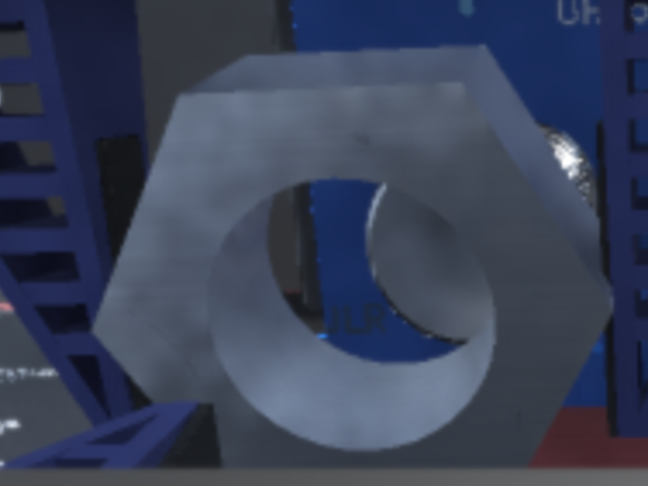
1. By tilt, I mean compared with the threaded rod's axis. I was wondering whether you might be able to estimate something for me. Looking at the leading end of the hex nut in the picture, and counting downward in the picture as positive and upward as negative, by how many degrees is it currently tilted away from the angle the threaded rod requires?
-9°
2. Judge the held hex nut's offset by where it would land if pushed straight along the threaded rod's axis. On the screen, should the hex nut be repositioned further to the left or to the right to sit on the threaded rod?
It should be repositioned further to the right.
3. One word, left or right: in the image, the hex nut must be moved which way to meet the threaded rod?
right
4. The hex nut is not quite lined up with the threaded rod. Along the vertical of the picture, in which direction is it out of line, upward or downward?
Upward
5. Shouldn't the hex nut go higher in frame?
No
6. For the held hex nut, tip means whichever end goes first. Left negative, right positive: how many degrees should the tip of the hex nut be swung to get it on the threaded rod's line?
3°
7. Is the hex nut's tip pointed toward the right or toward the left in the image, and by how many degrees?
Toward the left, 3°
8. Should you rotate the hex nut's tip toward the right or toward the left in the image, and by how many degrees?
Toward the right, 3°
